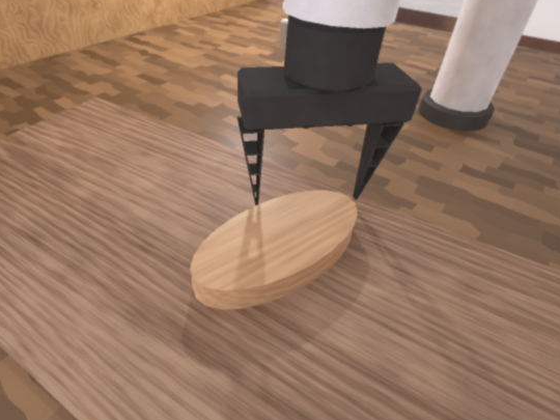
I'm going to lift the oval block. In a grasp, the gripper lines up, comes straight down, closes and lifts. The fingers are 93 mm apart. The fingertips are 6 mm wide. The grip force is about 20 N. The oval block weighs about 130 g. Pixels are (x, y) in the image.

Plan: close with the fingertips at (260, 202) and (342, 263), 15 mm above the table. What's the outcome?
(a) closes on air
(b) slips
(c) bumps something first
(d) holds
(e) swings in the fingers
d
